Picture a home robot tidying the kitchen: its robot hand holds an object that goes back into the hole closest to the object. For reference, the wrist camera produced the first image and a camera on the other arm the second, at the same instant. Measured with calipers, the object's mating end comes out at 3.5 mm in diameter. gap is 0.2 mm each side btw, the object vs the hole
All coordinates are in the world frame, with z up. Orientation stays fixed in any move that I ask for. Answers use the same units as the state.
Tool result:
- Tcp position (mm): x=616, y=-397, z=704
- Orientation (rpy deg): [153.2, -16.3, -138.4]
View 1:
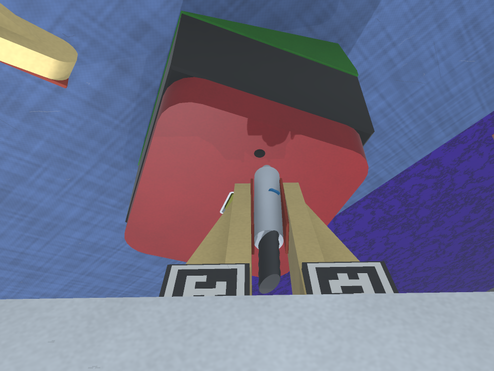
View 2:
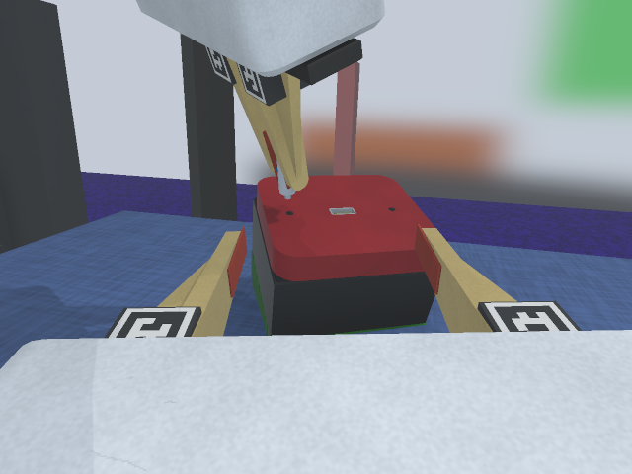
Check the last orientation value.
[153.2, -16.3, -138.4]
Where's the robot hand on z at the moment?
704 mm
